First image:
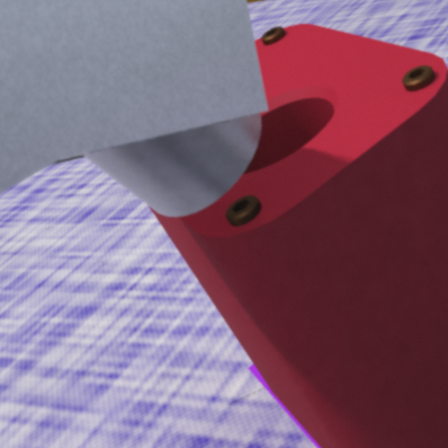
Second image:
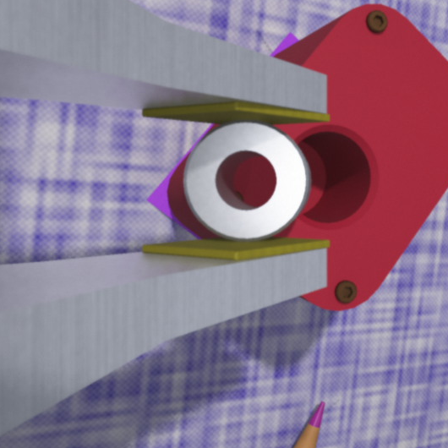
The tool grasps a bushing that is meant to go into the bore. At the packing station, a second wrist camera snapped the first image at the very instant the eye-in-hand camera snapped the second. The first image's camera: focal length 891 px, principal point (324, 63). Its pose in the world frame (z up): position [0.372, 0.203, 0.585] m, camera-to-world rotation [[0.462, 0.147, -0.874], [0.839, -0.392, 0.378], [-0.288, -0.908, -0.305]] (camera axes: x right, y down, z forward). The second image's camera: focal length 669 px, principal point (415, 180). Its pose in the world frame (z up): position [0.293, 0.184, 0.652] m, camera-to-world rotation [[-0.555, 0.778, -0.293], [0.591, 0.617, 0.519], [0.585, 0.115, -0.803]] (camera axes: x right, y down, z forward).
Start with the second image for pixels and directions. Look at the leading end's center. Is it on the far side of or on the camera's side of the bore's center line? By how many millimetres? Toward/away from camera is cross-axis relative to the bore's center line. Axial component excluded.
15.6 mm to the camera's side

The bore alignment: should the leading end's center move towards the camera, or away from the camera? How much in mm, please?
15.6 mm away

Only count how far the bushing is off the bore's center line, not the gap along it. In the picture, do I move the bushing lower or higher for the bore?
Move it higher in the picture.

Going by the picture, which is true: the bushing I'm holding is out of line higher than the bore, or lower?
lower

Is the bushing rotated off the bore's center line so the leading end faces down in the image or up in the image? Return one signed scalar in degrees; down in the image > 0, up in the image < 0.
1

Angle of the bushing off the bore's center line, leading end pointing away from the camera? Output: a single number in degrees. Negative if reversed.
20
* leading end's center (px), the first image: (201, 152)
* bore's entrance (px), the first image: (272, 128)
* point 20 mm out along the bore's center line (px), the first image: (200, 3)
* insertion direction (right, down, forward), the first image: [0.44, 0.82, 0.37]
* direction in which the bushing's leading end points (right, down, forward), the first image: [0.53, 0.59, 0.61]
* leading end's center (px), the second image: (259, 181)
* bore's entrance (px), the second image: (331, 177)
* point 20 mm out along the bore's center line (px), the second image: (375, 176)
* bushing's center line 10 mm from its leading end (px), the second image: (253, 181)
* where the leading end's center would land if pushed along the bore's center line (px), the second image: (248, 181)
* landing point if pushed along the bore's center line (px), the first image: (232, 201)

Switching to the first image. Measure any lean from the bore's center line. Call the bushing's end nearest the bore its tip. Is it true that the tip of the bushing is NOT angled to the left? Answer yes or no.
yes

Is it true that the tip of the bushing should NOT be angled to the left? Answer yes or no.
no
